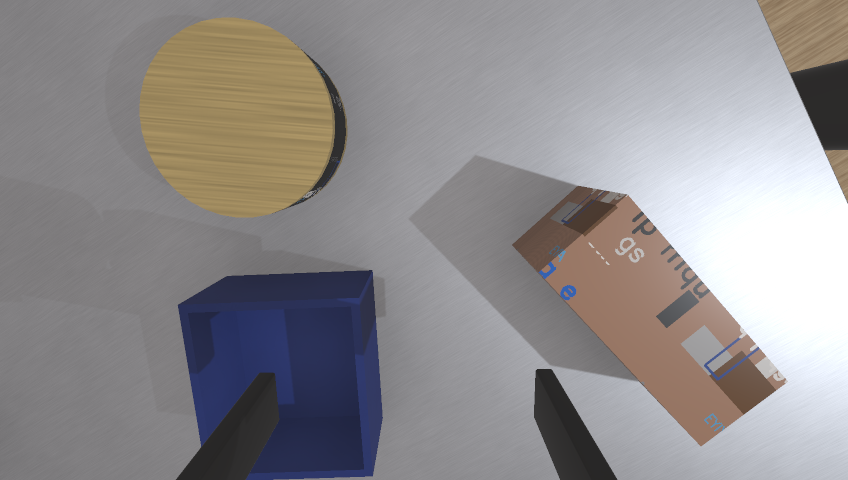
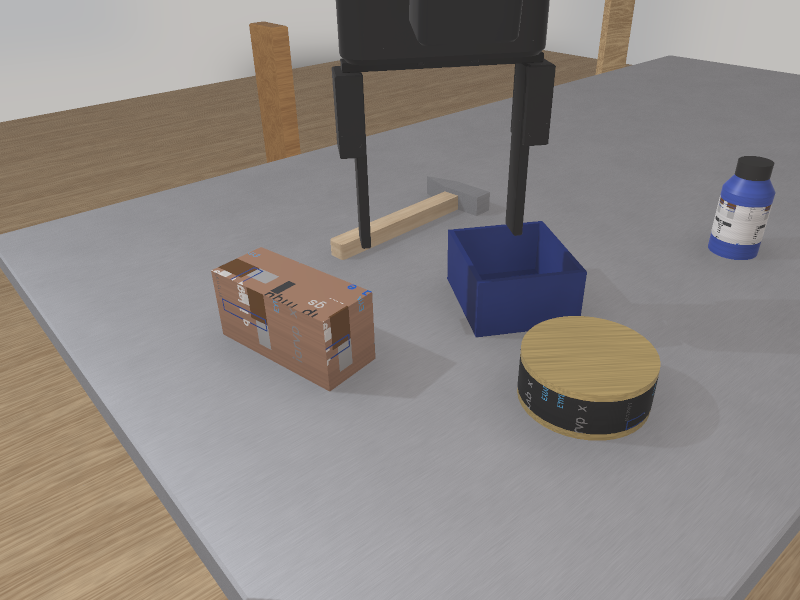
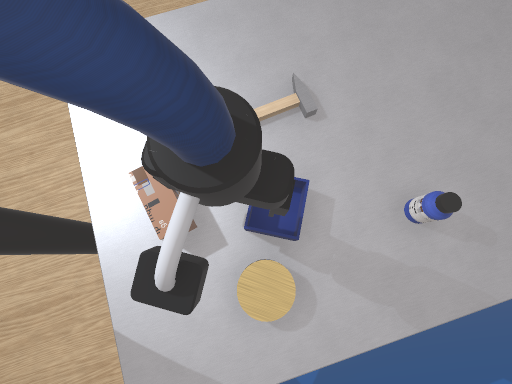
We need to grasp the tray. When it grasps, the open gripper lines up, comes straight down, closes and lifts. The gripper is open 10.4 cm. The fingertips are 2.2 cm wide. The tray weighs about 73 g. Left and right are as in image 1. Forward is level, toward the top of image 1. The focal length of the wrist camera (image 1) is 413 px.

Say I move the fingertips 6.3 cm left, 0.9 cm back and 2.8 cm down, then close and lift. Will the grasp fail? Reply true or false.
false

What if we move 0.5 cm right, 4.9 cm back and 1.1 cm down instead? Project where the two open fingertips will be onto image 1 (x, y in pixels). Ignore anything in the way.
(304, 479) and (532, 477)

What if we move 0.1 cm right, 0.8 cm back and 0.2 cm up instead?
(279, 416) and (535, 413)
